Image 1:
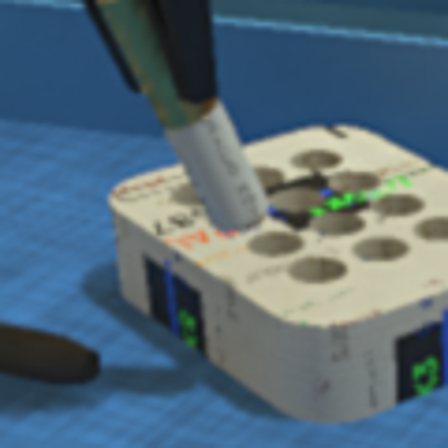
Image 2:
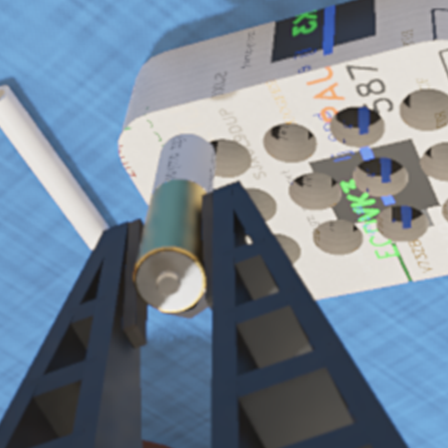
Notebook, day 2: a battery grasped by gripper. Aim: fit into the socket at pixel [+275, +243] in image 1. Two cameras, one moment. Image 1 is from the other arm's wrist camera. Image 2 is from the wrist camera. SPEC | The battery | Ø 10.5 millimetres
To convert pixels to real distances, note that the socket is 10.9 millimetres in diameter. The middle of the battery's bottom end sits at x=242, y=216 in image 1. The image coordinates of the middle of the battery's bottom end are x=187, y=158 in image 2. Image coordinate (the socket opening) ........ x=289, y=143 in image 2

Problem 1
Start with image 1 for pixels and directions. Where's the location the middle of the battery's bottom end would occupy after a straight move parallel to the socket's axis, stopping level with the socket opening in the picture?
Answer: x=249, y=292
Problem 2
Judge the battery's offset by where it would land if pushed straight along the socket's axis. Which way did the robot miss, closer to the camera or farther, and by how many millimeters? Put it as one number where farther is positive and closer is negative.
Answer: -19 mm
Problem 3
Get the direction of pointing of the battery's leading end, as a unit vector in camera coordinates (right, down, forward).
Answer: [0.32, 0.77, 0.55]
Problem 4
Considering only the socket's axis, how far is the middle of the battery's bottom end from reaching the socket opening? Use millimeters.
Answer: 15 mm
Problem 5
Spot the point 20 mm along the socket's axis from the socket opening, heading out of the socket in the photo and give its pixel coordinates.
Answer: x=267, y=143
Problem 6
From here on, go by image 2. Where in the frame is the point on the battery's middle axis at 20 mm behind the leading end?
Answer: x=180, y=207
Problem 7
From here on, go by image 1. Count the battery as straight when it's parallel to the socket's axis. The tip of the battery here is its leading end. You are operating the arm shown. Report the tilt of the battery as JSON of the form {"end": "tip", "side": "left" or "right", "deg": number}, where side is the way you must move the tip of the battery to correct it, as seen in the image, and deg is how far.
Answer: {"end": "tip", "side": "left", "deg": 20}
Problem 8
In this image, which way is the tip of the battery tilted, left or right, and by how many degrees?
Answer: Right, 20 degrees
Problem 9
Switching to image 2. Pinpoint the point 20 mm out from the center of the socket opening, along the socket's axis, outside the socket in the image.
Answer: x=283, y=217
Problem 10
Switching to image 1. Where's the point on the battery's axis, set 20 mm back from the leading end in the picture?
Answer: x=191, y=115
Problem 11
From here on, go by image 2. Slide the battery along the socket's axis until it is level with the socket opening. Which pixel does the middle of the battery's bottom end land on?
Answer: x=197, y=106
